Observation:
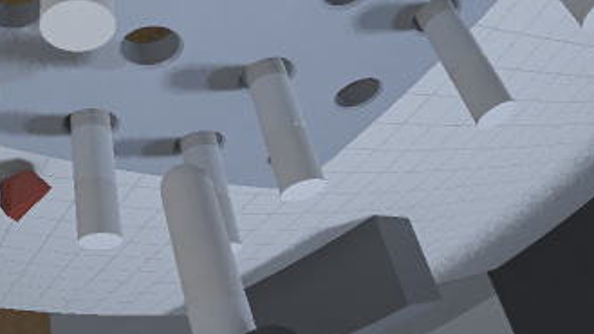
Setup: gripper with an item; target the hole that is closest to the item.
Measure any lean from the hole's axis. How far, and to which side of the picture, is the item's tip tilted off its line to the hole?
2.8° to the left
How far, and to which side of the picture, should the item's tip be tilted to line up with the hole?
2.8° to the right
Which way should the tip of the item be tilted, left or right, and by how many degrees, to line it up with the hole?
Right, 2.8 degrees
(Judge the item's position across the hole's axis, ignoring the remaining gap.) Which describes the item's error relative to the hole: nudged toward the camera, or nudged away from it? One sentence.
It's nudged away from the camera.
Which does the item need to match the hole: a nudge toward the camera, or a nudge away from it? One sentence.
It needs a nudge toward the camera.
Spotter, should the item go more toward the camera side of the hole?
Yes
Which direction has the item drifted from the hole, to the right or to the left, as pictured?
It has drifted to the right.
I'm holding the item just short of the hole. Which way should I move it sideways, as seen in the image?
Left.
